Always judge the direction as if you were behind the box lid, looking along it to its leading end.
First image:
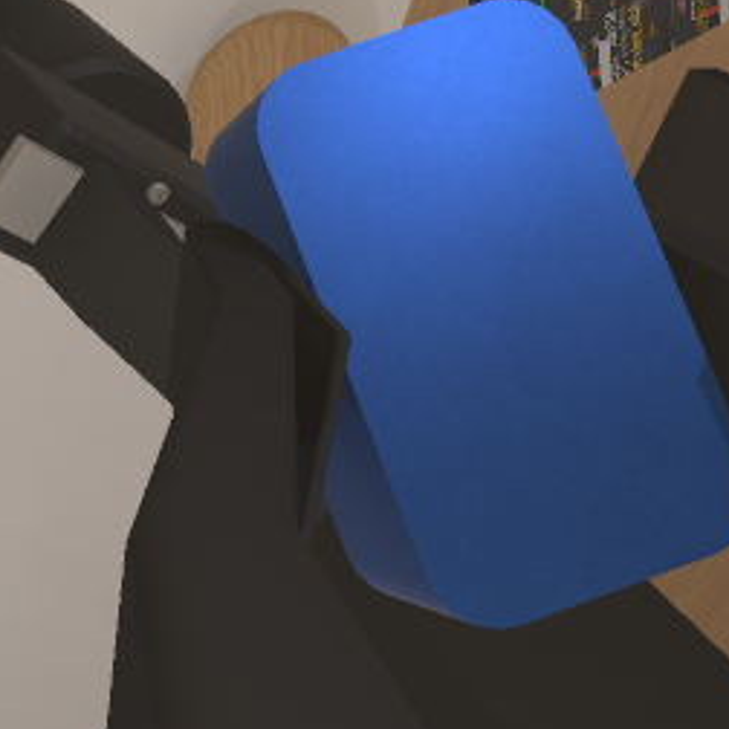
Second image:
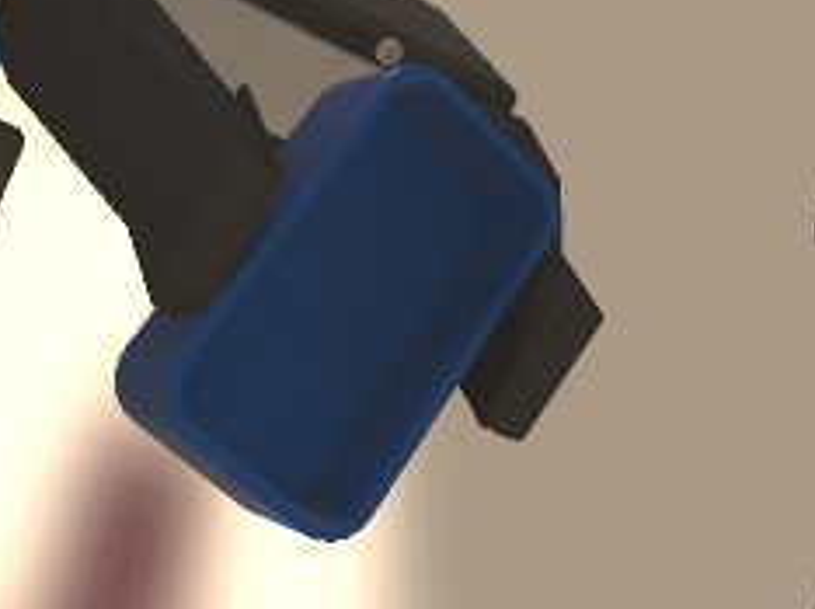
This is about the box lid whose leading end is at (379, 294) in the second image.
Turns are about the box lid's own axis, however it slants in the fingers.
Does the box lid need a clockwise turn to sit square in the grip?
yes
